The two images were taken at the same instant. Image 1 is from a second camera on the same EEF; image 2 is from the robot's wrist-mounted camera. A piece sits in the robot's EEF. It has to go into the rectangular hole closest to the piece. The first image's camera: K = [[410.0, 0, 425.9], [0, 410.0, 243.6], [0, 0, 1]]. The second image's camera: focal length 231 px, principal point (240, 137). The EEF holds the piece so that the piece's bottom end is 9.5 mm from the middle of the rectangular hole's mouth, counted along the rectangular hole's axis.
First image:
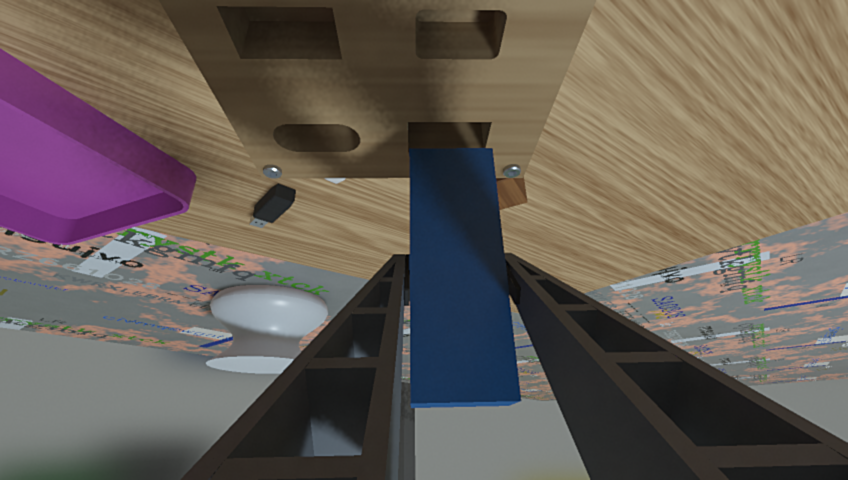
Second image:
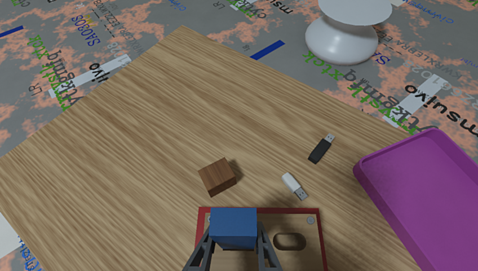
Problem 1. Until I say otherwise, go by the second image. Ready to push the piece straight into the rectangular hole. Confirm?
Yes. It's lined up and straight, so push it straight in.
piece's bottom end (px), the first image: (449, 162)
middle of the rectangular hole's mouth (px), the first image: (448, 138)
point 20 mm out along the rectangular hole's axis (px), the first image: (450, 190)
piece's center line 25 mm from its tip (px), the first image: (453, 233)
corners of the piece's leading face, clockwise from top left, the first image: (409, 148), (492, 148), (485, 175), (410, 176)
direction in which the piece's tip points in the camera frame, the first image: [-0.02, -0.90, 0.43]
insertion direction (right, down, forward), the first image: [-0.02, -0.90, 0.43]
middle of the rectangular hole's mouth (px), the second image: (238, 240)
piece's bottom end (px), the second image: (238, 238)
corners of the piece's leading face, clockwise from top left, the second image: (222, 229), (253, 229), (254, 249), (222, 248)
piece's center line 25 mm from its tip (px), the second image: (236, 234)
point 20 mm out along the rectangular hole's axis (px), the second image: (237, 237)
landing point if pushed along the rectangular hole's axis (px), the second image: (238, 240)
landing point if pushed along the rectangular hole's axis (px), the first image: (448, 139)

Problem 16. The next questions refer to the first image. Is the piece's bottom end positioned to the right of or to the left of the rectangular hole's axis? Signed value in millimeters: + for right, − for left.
0
